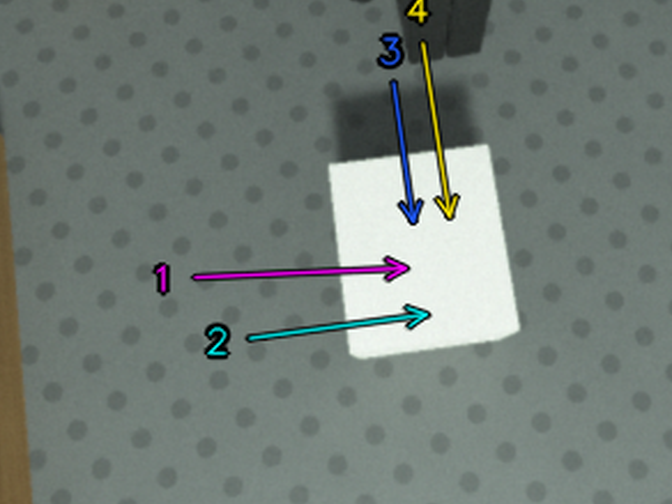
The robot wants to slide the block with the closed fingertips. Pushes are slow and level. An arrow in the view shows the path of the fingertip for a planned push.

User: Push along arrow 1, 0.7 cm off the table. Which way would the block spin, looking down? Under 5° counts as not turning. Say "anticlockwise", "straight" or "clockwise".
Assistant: straight
